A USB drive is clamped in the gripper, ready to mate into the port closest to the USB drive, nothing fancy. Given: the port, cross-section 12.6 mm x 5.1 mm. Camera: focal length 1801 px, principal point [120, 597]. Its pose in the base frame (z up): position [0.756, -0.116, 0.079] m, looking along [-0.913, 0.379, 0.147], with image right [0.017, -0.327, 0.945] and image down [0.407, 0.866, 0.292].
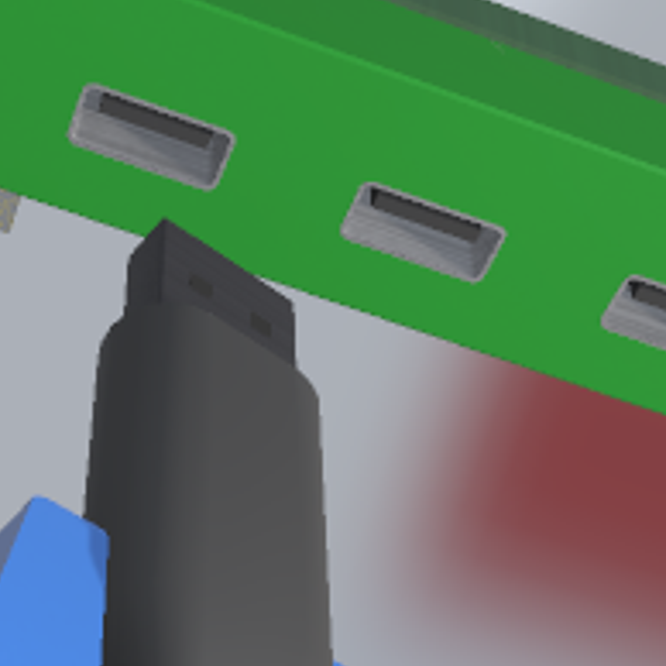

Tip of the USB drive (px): [211, 279]
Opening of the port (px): [151, 137]
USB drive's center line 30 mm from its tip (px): [206, 564]
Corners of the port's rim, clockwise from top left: [89, 85], [232, 136], [211, 187], [70, 138]
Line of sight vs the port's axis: 27°
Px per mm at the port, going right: 12.0

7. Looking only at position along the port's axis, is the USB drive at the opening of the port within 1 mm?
No
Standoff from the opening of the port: 24.7 mm
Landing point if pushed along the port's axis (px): [226, 121]

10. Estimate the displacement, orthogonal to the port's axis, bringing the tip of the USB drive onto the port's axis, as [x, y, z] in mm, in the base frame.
[-1.1, 3.4, -5.4]

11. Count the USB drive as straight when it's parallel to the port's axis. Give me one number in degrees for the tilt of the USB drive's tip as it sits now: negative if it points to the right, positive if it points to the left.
+3°

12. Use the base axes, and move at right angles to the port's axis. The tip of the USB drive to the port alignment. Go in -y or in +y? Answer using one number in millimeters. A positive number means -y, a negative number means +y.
-3.4

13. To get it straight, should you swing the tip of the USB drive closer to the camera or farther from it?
farther

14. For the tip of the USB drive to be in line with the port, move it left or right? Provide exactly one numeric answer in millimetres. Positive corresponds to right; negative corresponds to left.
-6.0

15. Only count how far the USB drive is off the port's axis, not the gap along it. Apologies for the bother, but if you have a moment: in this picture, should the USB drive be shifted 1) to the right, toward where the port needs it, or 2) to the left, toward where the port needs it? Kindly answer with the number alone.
2

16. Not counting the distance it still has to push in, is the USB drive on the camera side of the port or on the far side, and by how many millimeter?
On the camera side, 2.3 mm.

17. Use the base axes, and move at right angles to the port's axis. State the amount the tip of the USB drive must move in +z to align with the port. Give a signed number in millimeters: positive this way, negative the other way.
-5.4

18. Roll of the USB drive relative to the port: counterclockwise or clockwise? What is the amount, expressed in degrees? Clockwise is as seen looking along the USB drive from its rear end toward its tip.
Clockwise, 18°

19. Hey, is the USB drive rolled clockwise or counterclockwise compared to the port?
Clockwise
